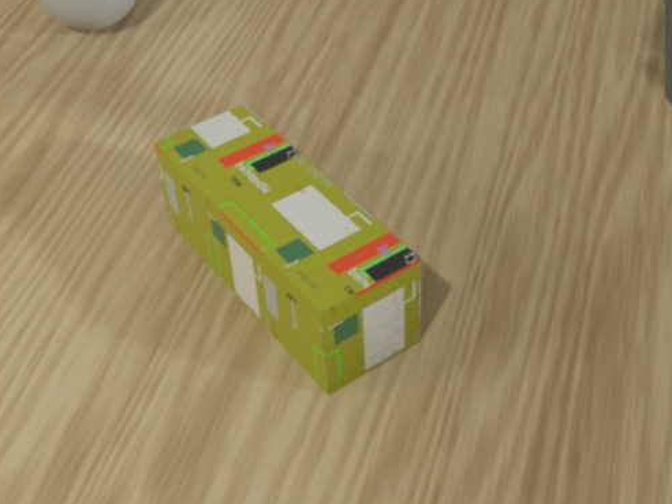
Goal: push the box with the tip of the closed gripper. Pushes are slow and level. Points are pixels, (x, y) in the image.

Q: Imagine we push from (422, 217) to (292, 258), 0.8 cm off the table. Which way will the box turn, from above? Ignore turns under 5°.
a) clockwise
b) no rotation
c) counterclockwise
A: b
